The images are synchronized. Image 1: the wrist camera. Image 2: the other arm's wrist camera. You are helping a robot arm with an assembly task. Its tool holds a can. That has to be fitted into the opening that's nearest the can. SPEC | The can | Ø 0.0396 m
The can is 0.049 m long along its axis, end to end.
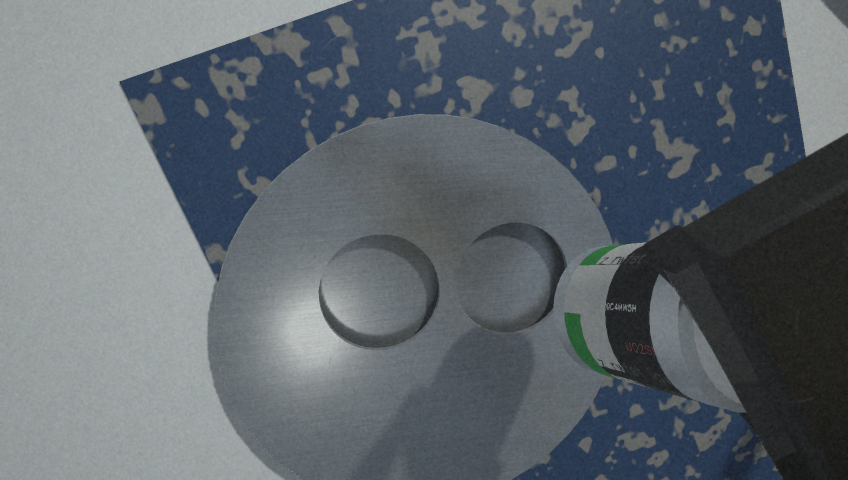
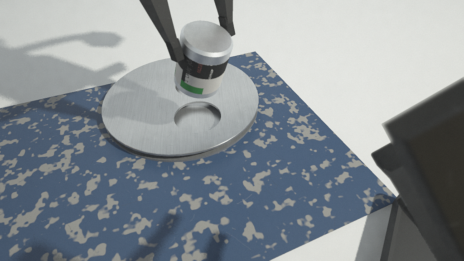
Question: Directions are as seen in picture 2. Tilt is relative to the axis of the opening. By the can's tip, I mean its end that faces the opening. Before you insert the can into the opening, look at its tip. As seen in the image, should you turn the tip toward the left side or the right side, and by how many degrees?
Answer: The right side, 13 degrees
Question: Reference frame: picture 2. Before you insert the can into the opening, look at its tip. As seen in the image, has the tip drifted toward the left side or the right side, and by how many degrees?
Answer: The left side, 13 degrees
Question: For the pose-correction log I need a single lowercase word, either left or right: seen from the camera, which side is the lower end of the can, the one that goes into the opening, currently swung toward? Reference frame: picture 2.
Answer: left
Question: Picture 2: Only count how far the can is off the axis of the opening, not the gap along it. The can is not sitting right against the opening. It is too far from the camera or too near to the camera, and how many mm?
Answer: Too near to the camera, by 12.5 mm.
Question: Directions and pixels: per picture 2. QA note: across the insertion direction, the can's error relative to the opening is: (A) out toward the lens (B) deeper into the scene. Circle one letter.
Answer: A
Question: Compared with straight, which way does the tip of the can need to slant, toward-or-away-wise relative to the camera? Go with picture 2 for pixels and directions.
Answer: Toward the camera
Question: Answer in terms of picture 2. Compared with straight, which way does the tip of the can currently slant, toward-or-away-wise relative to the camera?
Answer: Away from the camera
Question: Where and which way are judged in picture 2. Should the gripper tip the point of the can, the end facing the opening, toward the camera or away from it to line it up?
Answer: Toward the camera
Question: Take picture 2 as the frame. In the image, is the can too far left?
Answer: No
